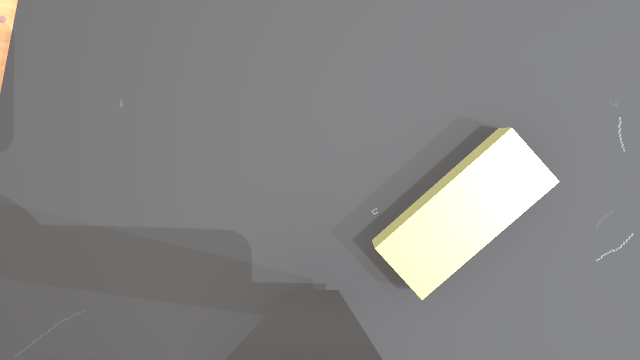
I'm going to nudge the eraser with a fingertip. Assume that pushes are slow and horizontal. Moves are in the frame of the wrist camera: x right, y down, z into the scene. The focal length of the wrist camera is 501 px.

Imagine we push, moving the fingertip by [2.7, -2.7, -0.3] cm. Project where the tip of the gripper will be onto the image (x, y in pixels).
[405, 217]

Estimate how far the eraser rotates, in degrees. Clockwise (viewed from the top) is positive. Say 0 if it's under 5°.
17

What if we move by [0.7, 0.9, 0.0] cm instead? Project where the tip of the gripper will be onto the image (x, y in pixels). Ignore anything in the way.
[337, 336]

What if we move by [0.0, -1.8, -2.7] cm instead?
[312, 260]

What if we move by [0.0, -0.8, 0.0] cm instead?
[313, 280]
